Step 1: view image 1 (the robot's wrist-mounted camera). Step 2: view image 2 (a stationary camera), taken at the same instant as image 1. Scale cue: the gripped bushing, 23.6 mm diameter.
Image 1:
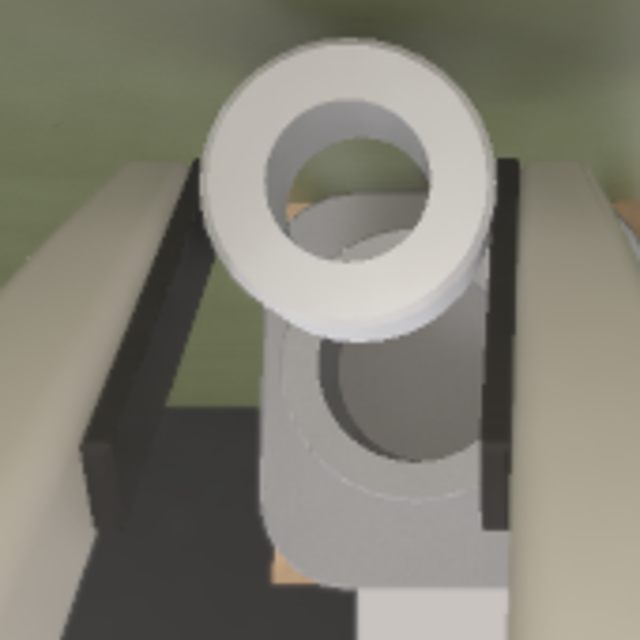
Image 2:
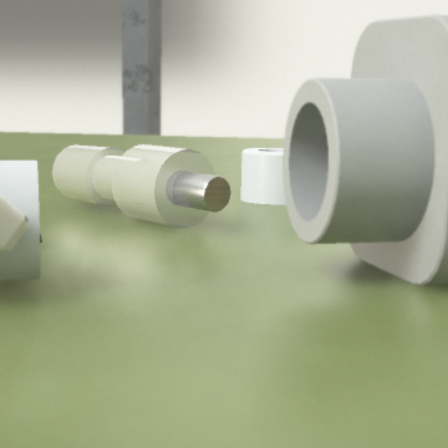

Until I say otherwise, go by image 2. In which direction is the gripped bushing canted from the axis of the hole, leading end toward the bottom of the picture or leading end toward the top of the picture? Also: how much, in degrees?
0°
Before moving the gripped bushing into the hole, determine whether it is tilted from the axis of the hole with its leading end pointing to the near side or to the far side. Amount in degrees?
4° to the near side
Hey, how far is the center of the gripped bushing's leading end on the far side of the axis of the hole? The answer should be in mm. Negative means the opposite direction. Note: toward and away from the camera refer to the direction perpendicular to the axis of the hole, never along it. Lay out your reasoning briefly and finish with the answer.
Leading end at (38, 220), hole at (307, 162)
Gap along the axis ≈ 55.8 mm
Pushed straight in, it lands at (305, 213)
Its miss has a component of 2.3 px to the far side
Scale that way ≈ 1.62 px/mm
Offset = 2.3 / 1.62 = 1.4 mm
=> 1.4
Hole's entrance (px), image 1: (416, 362)
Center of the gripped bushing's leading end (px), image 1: (360, 210)
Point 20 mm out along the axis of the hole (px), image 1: (399, 352)
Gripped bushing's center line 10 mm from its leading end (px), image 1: (353, 193)
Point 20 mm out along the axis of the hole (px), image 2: (213, 163)
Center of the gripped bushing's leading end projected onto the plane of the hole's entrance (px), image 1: (419, 275)
